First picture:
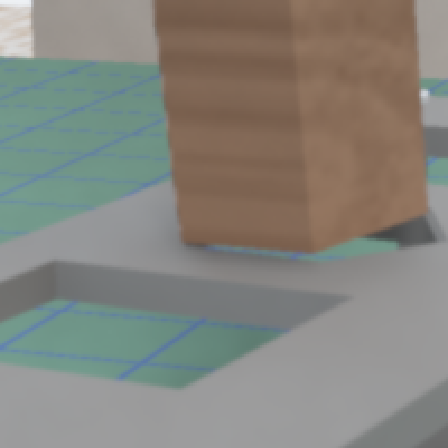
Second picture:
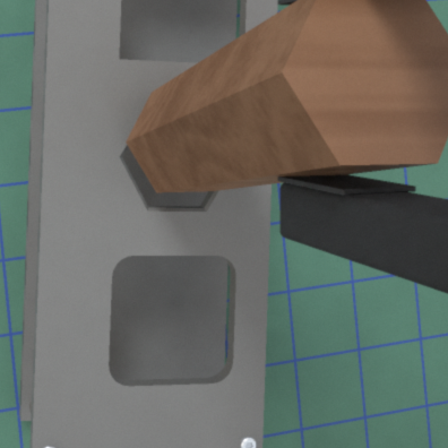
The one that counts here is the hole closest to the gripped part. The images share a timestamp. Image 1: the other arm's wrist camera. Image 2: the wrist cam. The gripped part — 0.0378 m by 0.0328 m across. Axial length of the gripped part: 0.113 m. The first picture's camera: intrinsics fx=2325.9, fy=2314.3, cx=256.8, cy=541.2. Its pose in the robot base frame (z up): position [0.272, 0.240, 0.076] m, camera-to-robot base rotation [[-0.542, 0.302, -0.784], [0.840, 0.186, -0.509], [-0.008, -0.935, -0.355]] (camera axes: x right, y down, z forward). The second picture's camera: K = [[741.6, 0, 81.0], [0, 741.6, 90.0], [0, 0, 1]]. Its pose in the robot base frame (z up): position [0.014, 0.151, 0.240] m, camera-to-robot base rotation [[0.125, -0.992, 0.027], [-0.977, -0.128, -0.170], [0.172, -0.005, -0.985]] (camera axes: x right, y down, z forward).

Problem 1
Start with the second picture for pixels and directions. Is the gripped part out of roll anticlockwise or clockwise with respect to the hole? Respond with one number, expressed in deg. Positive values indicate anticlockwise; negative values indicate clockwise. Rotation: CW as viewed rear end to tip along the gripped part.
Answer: 2

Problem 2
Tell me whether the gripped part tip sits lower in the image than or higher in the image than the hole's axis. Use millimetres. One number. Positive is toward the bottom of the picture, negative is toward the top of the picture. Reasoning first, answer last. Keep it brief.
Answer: Tip at (181,141), hole at (179,158)
Gap along the axis ≈ 4.6 mm
Pushed straight in, it lands at (177,140)
Its miss has a component of 16.9 px toward the top of the picture
Scale that way ≈ 3.01 px/mm
Offset = 16.9 / 3.01 = 5.6 mm
Answer: -5.6

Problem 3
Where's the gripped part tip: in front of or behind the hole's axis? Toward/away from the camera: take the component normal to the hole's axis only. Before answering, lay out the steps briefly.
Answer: The second picture: tip at (181,141), hole at (179,158)
The first picture: tip at (297,202), hole at (312,226)
Let g be the gap along the axis, d the offset away from the second picture's camera, and s the offset downward in the second picture
s ≈ -5.6 mm
In the second picture it looks -0.6 mm out along the axis: 0.31 g + 0.95 d + 0.03 s = -0.6
In the first picture it looks 3.2 mm out along the axis: 0.97 g + 0.14 d + 0.18 s = 3.2
Solving: g = 4.6 mm, d = -2.0 mm
Answer: in front

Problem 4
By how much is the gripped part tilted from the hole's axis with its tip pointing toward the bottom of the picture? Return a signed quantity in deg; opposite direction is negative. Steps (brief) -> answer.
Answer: Tip at (181,141)
50 mm back along its center line: (242,120)
If it were straight, that would be at (240,153)
The difference has a component of 32.3 px toward the top of the picture
At about 3.83 px/mm, that's 32.3 / 3.83 = 8.4 mm
Its rear end leans asin(8.4 / 50) = 10° that way, so its tip points toward the bottom of the picture
Answer: 10
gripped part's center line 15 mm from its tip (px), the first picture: (288,96)
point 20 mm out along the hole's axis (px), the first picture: (312,81)
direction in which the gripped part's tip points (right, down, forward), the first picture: [0.09, 0.87, 0.49]
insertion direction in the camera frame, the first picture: [0.01, 0.93, 0.36]
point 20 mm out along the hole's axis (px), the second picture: (198,163)
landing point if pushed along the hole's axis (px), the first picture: (298,235)

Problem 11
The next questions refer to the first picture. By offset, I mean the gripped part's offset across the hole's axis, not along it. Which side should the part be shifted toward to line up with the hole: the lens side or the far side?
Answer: the far side

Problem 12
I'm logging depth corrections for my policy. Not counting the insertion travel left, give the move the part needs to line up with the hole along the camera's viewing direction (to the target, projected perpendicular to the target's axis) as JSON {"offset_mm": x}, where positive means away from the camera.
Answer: {"offset_mm": 5.6}
